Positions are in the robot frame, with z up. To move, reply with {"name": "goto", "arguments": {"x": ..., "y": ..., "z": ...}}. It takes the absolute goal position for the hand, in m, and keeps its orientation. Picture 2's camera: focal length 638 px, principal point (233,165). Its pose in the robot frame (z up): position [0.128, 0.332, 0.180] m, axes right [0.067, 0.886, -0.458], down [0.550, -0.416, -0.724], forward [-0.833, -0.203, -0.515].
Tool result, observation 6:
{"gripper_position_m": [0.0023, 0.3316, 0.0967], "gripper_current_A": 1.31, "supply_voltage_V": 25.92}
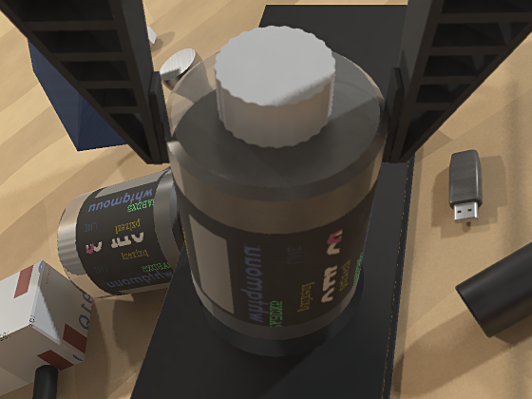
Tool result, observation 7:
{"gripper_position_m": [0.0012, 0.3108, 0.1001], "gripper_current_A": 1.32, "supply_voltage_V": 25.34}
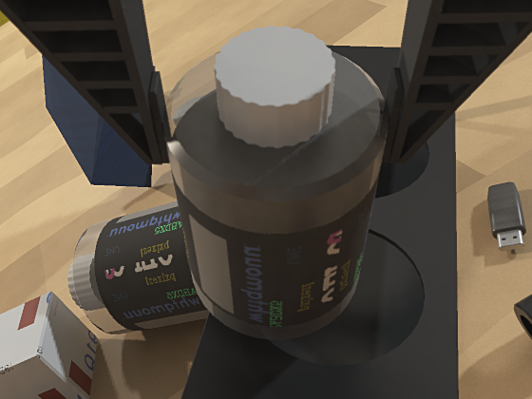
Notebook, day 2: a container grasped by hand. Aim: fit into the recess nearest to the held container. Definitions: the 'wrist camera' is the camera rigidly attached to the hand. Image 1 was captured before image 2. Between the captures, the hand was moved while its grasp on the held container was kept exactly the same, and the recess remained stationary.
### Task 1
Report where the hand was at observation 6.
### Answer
[0.0023, 0.3316, 0.0967]
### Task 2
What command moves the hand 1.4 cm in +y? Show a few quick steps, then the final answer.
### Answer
Now at [0.0012, 0.3108, 0.1001]
Move by [0.0000, 0.0140, 0.0000]
x: 0.0012 + 0.0000 = 0.0012
y: 0.3108 + 0.0140 = 0.3248
z: 0.1001 + 0.0000 = 0.1001
So: {"name": "goto", "arguments": {"x": 0.0012, "y": 0.3248, "z": 0.1001}}
